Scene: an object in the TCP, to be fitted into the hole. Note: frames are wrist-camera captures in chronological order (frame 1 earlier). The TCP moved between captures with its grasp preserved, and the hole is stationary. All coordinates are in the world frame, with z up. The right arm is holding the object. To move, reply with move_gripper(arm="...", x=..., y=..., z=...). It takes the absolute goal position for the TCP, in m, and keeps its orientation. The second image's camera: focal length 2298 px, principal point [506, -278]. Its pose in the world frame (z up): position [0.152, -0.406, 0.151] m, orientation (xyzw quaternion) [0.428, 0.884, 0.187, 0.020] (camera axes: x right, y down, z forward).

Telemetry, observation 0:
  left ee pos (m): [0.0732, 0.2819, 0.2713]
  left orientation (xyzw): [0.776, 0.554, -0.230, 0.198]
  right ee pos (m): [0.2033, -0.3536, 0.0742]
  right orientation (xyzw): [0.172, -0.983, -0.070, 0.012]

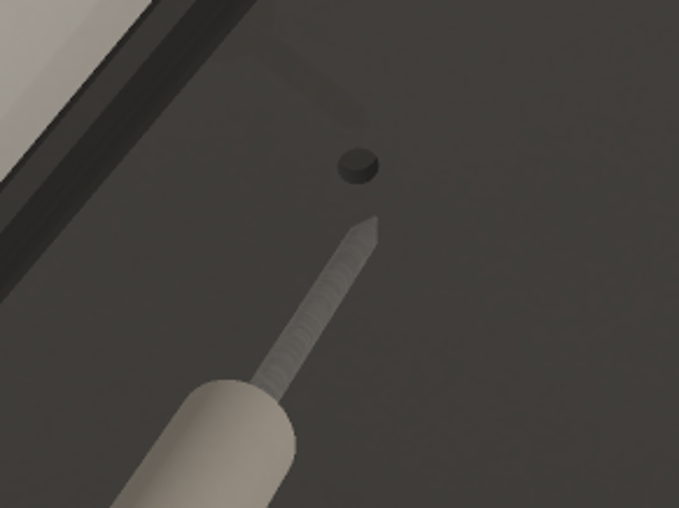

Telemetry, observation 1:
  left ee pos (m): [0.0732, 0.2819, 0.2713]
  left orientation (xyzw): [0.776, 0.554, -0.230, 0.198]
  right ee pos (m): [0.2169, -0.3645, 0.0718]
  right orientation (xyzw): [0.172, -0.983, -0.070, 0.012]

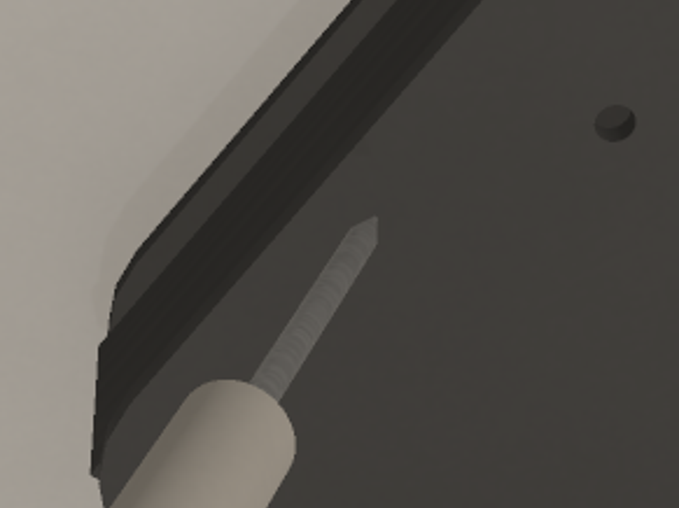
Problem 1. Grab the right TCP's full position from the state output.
[0.2169, -0.3645, 0.0718]
